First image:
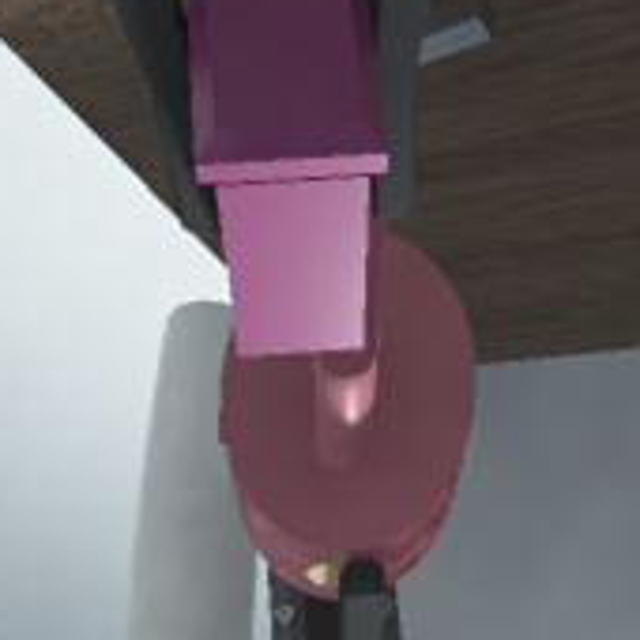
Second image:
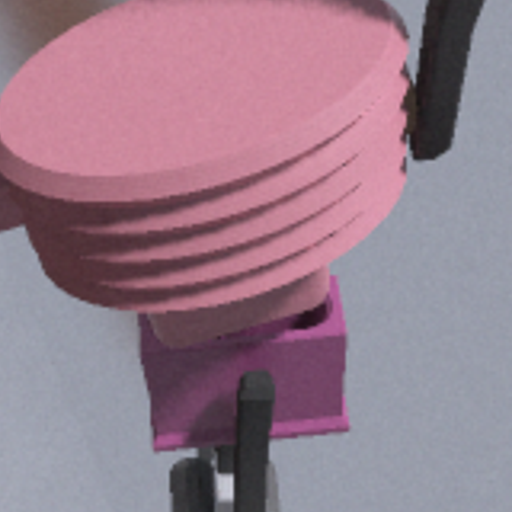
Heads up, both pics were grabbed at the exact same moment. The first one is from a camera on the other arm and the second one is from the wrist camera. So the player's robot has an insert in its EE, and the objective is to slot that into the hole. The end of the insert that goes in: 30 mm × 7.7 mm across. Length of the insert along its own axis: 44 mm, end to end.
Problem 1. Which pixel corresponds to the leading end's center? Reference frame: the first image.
x=351, y=279
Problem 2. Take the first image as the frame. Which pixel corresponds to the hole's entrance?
x=289, y=230
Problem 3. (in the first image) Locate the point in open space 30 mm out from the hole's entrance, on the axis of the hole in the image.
x=297, y=388
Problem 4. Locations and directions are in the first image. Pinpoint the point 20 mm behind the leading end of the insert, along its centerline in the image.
x=349, y=369
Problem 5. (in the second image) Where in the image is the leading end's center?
x=242, y=311
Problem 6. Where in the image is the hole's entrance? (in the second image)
x=239, y=313
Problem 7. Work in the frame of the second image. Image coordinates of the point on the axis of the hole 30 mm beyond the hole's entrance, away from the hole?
x=228, y=173
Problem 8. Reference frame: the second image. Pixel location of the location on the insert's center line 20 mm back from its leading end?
x=222, y=218
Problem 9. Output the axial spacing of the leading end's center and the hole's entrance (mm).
8.6
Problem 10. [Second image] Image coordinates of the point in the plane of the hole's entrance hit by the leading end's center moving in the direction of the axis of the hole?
x=245, y=346
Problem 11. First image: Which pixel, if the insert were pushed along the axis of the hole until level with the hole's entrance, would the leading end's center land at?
x=352, y=227
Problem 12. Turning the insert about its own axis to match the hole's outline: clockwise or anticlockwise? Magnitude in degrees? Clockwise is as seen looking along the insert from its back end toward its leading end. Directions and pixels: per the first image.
9 deg clockwise
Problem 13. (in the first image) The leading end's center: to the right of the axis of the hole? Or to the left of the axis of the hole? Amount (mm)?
7.6 mm right
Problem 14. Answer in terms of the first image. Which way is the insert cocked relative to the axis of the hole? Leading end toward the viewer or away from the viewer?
Toward
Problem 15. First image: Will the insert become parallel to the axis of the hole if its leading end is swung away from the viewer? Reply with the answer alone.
Yes
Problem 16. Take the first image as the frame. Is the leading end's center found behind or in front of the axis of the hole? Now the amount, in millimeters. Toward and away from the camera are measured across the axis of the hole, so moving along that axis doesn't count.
0.2 mm behind
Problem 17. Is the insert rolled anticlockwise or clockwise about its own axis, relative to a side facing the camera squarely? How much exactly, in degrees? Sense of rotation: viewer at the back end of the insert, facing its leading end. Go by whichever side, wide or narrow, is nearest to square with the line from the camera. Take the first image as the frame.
2 deg anticlockwise
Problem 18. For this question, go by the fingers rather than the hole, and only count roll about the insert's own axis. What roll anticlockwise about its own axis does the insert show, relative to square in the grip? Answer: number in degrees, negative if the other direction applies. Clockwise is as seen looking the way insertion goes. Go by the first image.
9
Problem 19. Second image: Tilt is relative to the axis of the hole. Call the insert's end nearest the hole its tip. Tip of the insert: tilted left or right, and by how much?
Right by 5°
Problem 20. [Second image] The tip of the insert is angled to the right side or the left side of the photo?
It is angled to the right side.
